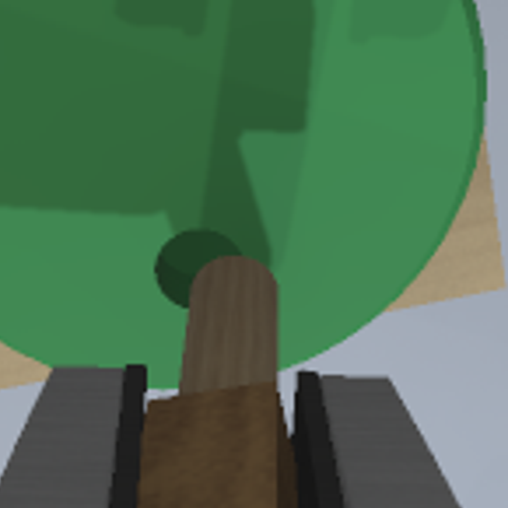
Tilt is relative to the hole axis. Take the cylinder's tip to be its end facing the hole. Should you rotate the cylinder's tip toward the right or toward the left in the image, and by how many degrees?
Toward the left, 4°
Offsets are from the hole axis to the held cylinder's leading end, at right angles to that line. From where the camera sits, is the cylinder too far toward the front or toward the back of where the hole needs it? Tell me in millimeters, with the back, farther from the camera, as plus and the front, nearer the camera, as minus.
+1.9 mm
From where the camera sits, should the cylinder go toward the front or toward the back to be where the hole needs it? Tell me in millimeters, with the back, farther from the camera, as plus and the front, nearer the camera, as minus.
-1.9 mm
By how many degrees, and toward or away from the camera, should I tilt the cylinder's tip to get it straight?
5 degrees, away from the camera.
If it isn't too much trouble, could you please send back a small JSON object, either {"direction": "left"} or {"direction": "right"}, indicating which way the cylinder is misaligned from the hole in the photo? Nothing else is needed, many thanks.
{"direction": "right"}
